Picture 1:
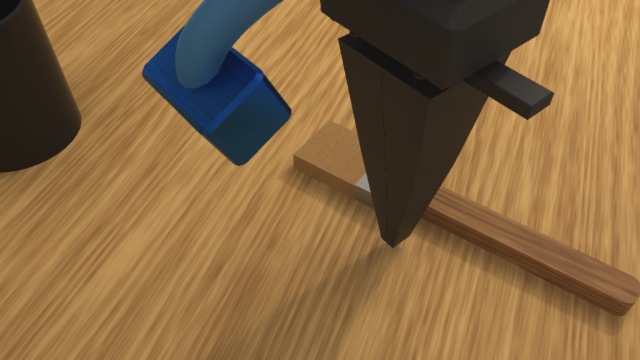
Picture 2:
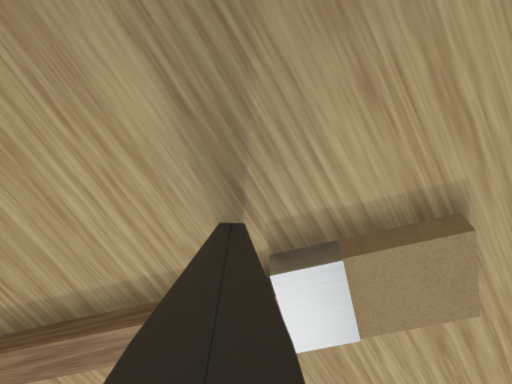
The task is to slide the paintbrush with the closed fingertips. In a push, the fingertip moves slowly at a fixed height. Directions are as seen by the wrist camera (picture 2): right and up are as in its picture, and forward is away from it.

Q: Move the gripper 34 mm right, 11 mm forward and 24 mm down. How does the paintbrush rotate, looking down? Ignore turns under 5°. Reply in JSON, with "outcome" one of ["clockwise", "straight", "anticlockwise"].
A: {"outcome": "clockwise"}

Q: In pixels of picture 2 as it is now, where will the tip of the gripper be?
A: (321, 293)
